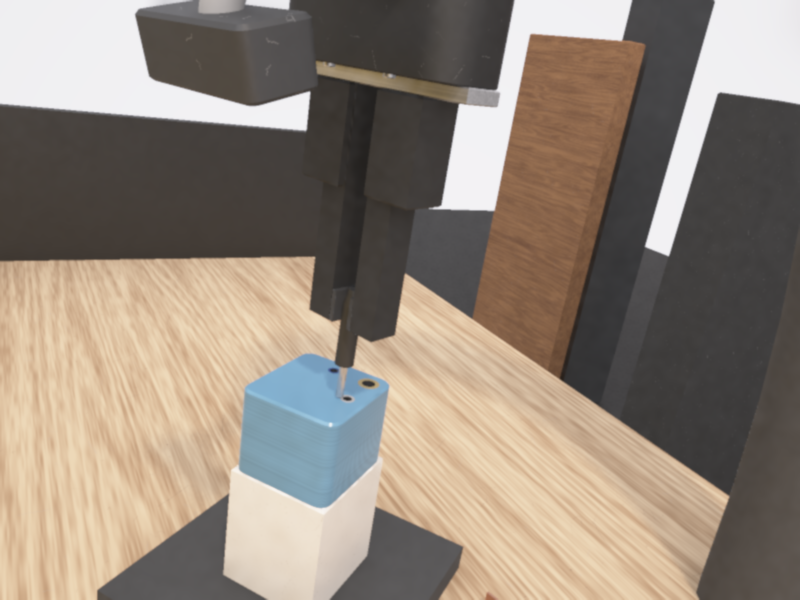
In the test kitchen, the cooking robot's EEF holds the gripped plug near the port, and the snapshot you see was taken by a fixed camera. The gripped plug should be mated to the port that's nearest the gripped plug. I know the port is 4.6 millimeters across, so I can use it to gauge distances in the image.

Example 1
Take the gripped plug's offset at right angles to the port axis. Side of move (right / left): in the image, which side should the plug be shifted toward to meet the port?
Right
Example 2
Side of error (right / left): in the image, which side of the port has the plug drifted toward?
Left
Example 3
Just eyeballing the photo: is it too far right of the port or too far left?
It's too far left.
